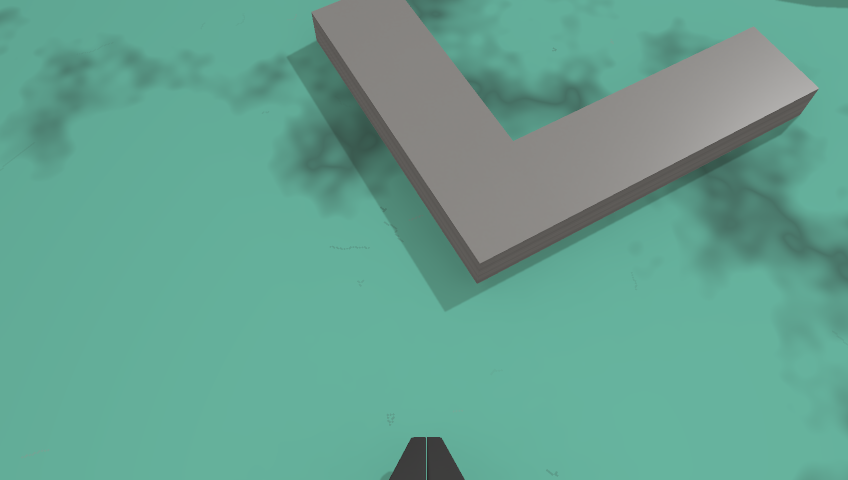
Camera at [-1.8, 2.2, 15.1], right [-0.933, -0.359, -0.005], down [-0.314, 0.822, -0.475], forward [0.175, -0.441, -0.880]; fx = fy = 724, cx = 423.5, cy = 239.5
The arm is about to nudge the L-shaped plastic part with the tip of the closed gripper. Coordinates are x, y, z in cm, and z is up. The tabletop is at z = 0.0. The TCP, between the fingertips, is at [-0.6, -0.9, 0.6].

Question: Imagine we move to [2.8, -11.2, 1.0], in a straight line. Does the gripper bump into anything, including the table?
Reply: Yes.

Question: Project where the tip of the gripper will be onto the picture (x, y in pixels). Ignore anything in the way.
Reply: [446, 23]
